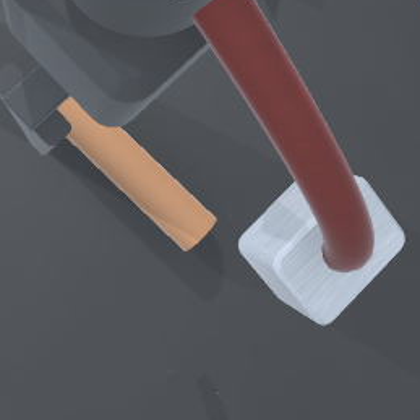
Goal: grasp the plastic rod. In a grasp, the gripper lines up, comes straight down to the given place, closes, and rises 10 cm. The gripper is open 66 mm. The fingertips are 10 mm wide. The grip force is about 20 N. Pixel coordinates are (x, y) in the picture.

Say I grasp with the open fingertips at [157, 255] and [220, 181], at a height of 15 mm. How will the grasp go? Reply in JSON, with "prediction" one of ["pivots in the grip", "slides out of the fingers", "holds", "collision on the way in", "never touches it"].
{"prediction": "holds"}
